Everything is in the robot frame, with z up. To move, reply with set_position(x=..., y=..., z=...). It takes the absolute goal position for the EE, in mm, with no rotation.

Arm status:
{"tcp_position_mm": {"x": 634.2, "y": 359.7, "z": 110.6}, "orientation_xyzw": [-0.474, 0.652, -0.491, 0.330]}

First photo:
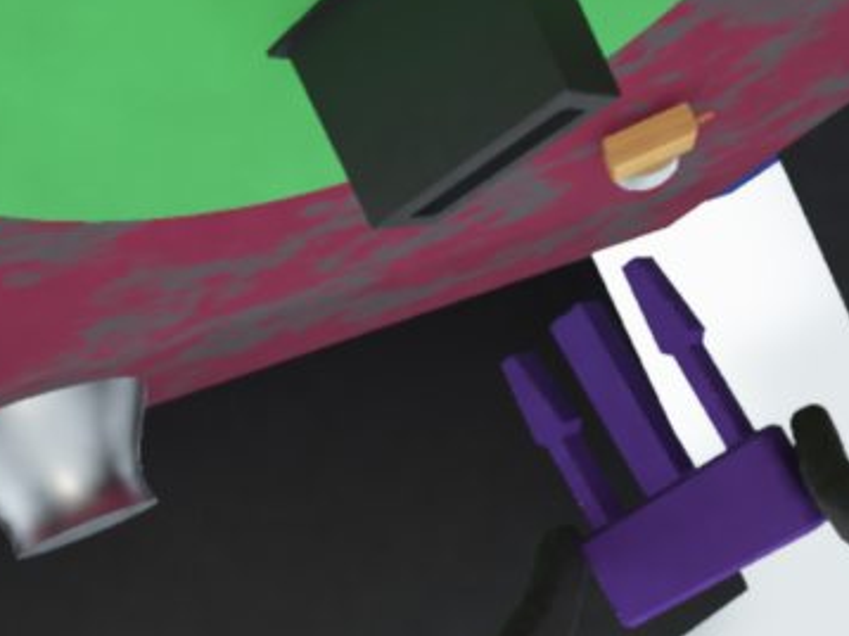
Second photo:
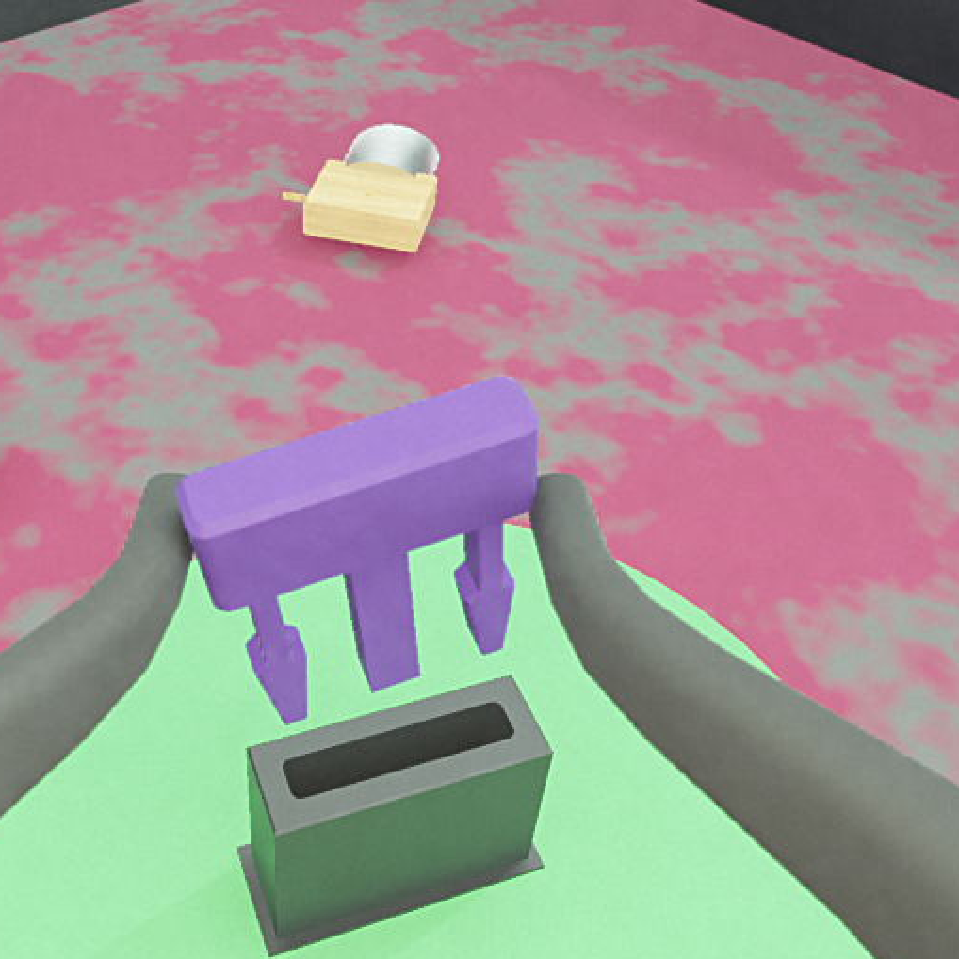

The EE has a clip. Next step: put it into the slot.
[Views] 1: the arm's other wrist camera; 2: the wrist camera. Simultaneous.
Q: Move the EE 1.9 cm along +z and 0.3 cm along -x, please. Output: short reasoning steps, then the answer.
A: Now at {"x": 634.2, "y": 359.7, "z": 110.6}
Move by {"x": -3.0, "y": 0.0, "z": 19.0}
x: 634.2 - 3.0 = 631.2
y: 359.7 + 0.0 = 359.7
z: 110.6 + 19.0 = 129.6
So: set_position(x=631.2, y=359.7, z=129.6)
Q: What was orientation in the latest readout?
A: [-0.474, 0.652, -0.491, 0.330]
